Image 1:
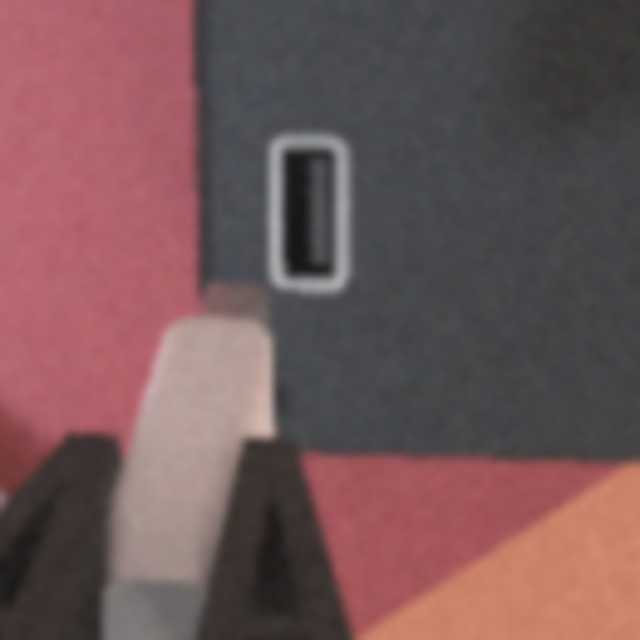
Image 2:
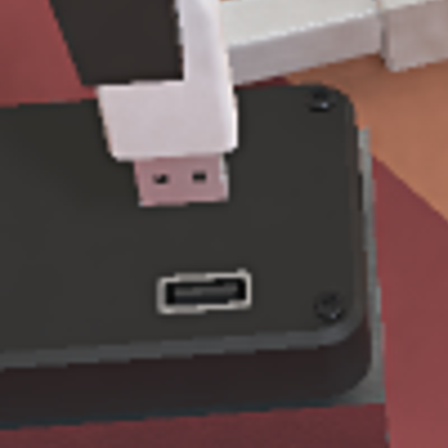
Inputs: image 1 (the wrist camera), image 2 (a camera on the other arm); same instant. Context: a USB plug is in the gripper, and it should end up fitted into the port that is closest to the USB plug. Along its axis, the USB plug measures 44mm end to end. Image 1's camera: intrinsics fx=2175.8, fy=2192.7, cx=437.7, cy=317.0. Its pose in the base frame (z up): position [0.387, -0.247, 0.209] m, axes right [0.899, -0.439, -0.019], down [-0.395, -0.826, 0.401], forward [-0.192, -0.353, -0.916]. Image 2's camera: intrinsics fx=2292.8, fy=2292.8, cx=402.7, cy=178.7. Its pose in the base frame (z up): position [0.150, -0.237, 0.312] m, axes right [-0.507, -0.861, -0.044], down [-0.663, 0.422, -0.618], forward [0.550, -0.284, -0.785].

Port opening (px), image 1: (308, 214)
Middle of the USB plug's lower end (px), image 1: (238, 357)
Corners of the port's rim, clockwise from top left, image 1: (281, 146), (336, 147), (336, 280), (281, 278)
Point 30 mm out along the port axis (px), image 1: (279, 359)
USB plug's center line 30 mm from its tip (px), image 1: (188, 559)
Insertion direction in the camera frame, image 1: [0.02, -0.40, 0.92]
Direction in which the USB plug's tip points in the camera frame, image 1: [0.02, -0.40, 0.92]
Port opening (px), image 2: (204, 292)
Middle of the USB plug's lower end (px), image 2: (184, 191)
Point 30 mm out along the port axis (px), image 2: (180, 168)
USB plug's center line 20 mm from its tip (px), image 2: (167, 98)
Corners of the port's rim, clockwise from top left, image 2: (164, 282), (245, 276), (245, 302), (163, 308)
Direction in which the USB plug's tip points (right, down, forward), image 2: [0.04, 0.62, 0.79]
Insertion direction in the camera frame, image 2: [0.04, 0.62, 0.79]
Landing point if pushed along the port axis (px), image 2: (207, 309)
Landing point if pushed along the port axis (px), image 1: (272, 217)
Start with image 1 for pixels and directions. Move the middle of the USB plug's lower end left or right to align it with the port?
Right
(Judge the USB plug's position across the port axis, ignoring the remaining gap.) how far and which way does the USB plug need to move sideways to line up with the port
3 mm right
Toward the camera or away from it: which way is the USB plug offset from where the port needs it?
Away
